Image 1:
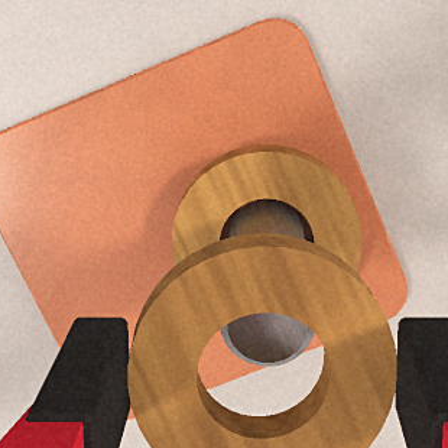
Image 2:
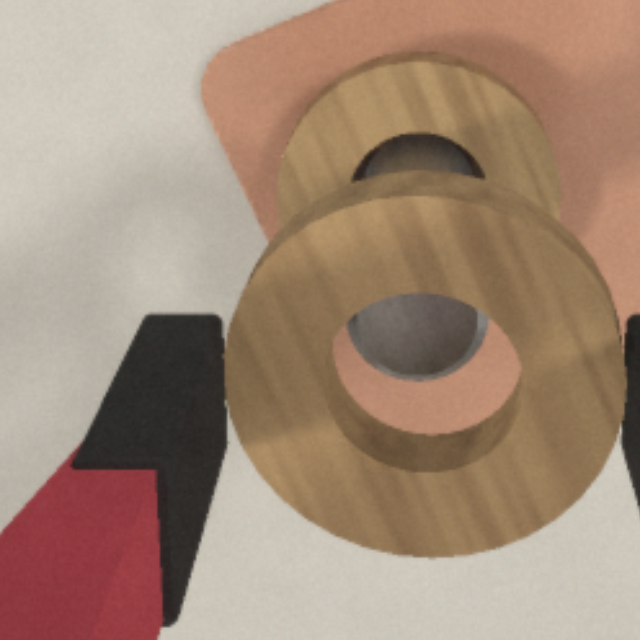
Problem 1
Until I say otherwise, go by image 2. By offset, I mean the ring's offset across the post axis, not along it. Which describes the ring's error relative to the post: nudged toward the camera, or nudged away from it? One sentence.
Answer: It's nudged toward the camera.
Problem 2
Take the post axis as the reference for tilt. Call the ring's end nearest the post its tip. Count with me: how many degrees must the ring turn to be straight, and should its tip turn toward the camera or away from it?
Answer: 3 degrees, away from the camera.
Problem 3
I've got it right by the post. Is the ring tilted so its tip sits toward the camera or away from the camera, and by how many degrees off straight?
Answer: Tip toward the camera, 3°
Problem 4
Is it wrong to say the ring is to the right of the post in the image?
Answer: No
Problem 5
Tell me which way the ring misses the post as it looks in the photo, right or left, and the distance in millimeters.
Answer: Right, 1.4 millimeters
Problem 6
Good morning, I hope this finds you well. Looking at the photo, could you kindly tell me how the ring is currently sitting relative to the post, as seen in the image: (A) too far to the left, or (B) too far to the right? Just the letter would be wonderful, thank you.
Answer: B
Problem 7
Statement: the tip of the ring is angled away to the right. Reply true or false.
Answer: true
